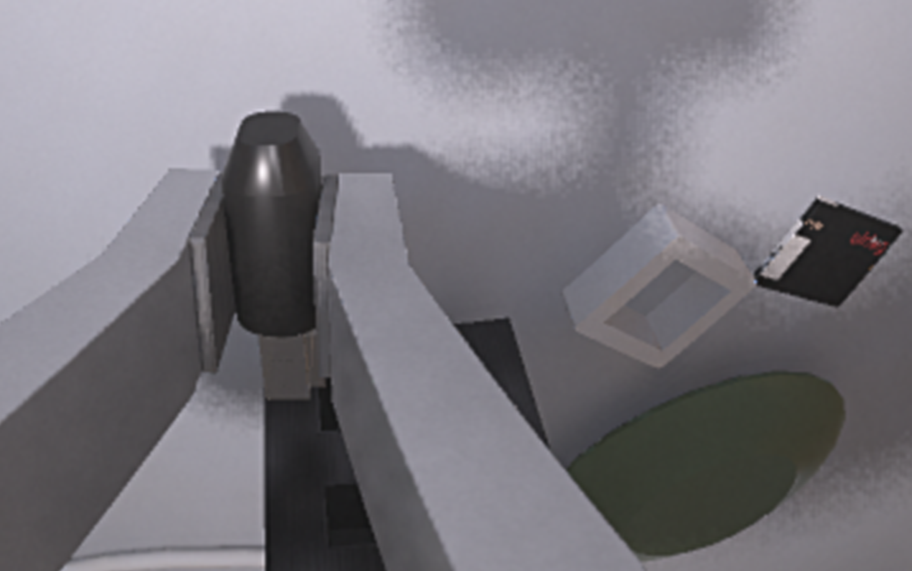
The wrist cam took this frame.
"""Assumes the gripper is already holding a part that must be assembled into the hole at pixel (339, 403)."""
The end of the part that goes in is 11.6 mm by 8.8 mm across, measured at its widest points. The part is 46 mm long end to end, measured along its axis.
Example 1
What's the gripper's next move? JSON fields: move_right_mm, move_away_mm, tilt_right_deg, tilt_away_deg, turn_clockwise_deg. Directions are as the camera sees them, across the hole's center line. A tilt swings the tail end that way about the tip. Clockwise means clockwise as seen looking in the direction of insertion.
{"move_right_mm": 7.5, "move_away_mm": 3.9, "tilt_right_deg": -1, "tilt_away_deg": -9, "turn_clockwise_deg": -6}
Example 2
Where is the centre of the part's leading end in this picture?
[290, 376]
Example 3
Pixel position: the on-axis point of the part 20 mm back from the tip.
[281, 278]
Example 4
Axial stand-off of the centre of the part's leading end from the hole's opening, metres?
0.0133 m
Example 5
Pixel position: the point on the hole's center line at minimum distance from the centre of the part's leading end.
[336, 355]
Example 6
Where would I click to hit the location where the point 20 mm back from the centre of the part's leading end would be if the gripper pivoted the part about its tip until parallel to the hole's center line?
[280, 291]
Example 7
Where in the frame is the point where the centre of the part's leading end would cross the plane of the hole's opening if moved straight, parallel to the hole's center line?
[297, 424]
